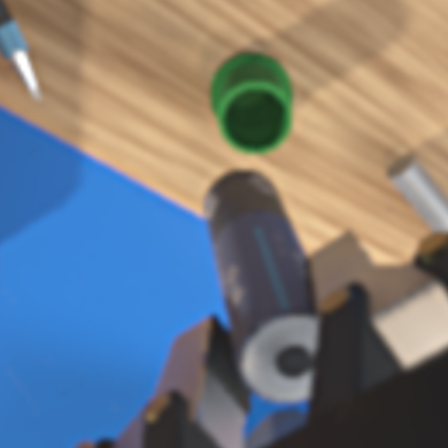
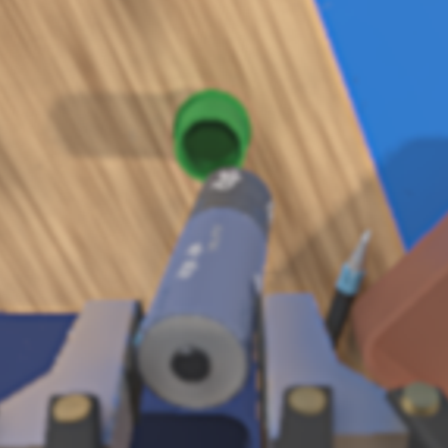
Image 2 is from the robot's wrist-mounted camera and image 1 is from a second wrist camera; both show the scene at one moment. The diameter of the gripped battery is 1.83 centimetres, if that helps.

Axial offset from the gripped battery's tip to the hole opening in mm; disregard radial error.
Hard to tell at this size: probably 29 to 52 mm. A closer look would settle it.
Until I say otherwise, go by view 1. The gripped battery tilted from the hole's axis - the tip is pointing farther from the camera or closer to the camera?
farther
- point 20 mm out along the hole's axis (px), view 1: (260, 147)
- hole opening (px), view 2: (210, 148)
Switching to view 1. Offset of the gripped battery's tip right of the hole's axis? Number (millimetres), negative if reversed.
-6.5
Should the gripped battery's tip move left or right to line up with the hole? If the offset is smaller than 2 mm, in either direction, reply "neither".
right
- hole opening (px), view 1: (255, 119)
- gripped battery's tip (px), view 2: (235, 203)
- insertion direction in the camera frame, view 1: [-0.08, -0.55, 0.83]
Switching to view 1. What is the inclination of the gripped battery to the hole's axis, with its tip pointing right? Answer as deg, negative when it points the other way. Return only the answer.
-5
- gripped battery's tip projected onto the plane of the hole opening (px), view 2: (234, 148)
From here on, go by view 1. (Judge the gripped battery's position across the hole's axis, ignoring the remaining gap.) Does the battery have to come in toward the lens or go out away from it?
in
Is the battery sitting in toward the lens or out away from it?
out
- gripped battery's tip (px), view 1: (241, 204)
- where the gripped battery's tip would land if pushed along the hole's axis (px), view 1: (234, 133)
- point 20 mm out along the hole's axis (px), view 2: (208, 170)
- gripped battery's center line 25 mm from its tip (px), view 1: (257, 251)
